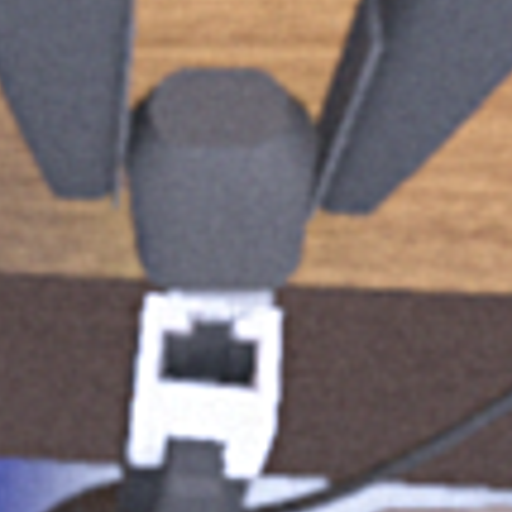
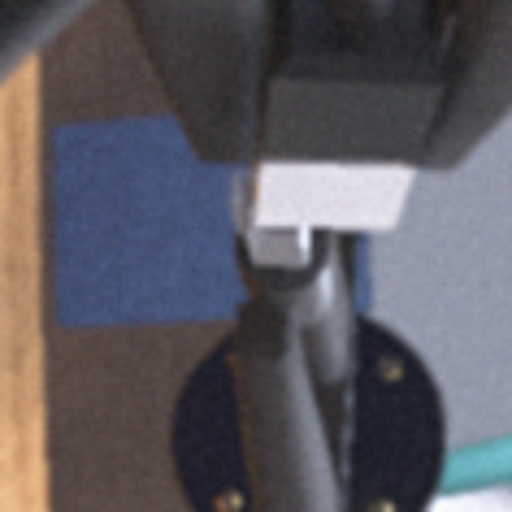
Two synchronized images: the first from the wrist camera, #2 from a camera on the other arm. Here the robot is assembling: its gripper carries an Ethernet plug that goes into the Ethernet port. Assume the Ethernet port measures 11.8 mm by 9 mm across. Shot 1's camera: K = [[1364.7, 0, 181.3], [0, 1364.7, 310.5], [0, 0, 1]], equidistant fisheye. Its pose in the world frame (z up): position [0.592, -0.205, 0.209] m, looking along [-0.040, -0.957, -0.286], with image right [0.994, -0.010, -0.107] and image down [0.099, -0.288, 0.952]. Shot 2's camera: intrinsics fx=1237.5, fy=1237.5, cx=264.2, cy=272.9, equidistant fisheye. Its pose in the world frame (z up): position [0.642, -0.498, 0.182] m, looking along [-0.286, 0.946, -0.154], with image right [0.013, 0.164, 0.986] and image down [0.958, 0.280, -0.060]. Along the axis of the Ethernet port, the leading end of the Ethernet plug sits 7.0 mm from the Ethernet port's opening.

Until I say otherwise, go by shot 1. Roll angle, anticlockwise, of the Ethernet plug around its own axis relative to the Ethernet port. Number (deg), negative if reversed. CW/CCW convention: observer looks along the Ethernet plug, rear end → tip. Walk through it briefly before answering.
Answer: Across its tip, its midline runs from [170, 295] to [268, 295]
Matched to the Ethernet port, that would run from [170, 292] to [268, 298]
So it's rolled about 4° anticlockwise
Answer: 4

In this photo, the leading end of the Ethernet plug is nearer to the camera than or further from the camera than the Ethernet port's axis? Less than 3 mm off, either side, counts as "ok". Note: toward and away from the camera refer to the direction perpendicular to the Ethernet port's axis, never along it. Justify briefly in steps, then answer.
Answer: Shot 1: tip at [219, 295], Ethernet port at [209, 360]
Shot 2: tip at [277, 187], Ethernet port at [324, 162]
Let g be the gap along the axis, d the offset away from shot 1's camera, and s the offset to the right in shot 1
s ≈ -0.5 mm
In shot 1 it looks 7.8 mm out along the axis: 0.45 g + 0.89 d = 7.8
In shot 2 it looks -5.0 mm across the axis (right is positive): -0.95 d + 0.31 s = -5.0
Solving: g = 7.2 mm, d = 5.1 mm
Answer: Further

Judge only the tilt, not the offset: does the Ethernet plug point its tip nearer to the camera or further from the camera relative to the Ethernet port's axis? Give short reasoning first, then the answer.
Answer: Tip at [219, 295]
30 mm back along its center line: [219, 176]
If it were straight, that would be at [250, 149]
The difference has a component of 30.6 px nearer to the camera
At about 8.25 px/mm, that's 30.6 / 8.25 = 3.7 mm
Its rear end leans asin(3.7 / 30) = 7° that way, so its tip points further from the camera
Answer: Further

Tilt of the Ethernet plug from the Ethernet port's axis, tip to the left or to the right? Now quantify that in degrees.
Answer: Right, 5°
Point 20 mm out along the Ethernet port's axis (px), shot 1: [227, 278]
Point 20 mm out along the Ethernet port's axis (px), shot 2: [310, 228]
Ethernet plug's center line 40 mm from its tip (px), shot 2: [292, 273]
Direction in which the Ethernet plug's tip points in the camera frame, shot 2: [-0.07, -0.26, -0.96]
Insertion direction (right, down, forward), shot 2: [0.04, -0.35, -0.94]
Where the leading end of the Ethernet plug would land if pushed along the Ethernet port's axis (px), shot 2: [280, 162]
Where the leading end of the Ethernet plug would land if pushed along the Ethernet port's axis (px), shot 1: [213, 323]
